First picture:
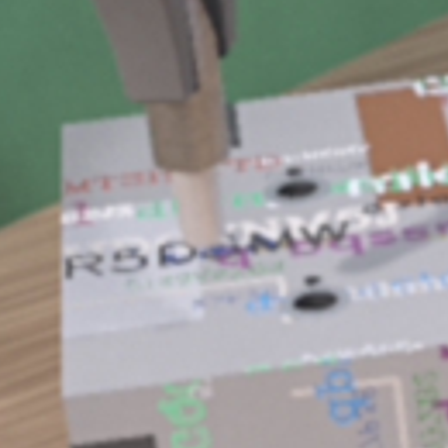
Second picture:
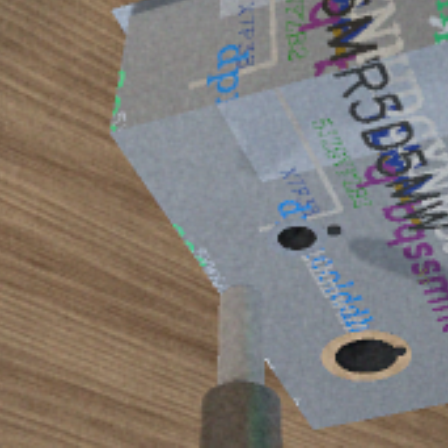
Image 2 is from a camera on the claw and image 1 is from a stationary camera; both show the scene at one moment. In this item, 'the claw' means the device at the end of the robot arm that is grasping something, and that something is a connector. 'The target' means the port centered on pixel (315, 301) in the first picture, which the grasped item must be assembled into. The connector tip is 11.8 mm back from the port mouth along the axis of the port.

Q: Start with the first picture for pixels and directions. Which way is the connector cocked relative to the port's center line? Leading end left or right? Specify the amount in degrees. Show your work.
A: Leading end at (204, 241)
10 mm back along its center line: (193, 164)
If it were straight, that would be at (193, 164)
The difference has a component of 0.0 px right
At about 8.67 px/mm, that's 0.0 / 8.67 = 0.0 mm
Its tail end leans asin(0.0 / 10) = 0° that way
So: 0°
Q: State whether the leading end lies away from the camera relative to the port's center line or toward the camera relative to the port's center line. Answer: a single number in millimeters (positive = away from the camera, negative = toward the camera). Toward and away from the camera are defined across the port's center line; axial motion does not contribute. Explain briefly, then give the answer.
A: The first picture: leading end at (204, 241), port at (315, 301)
The second picture: leading end at (241, 291), port at (296, 237)
Let g be the gap along the axis, d the offset away from the first picture's camera, and s the offset to the right in the first picture
s ≈ -12.0 mm
In the first picture it looks 8.8 mm out along the axis: 0.9 g + 0.44 d + 0.01 s = 8.8
In the second picture it looks -7.4 mm across the axis (right is positive): 0.95 d + 0.31 s = -7.4
Solving: g = 11.8 mm, d = -3.9 mm
So: -3.9
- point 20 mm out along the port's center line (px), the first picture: (295, 151)
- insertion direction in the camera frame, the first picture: [0.07, 0.88, 0.47]
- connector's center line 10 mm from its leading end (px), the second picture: (241, 392)
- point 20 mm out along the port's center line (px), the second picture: (307, 415)
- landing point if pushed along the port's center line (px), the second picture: (241, 195)
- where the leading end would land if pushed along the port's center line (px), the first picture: (218, 329)
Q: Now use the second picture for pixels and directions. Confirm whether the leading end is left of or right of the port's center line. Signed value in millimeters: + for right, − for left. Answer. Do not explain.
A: -7.7
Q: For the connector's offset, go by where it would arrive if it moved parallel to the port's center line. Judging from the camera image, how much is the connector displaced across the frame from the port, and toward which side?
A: 7.7 mm toward the left
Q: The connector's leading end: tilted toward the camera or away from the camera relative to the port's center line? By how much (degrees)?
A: 0°
